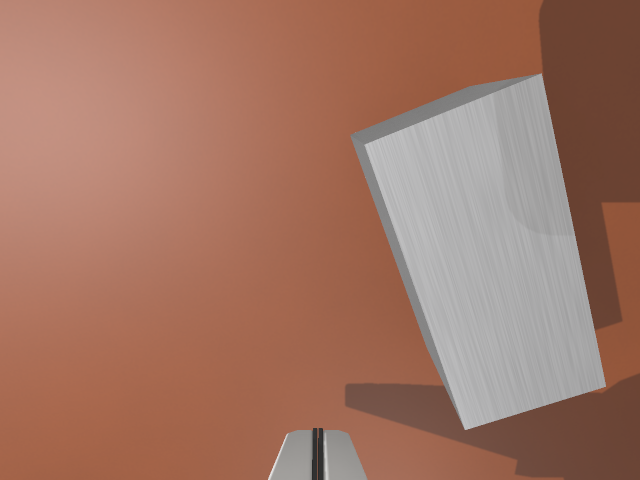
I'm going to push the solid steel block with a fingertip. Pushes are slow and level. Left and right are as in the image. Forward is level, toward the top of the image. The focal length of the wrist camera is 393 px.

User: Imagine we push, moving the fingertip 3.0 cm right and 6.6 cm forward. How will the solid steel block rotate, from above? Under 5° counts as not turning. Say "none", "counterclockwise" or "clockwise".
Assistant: clockwise

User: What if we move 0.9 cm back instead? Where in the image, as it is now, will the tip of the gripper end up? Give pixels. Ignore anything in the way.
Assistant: (317, 471)

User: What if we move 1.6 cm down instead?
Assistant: (317, 393)
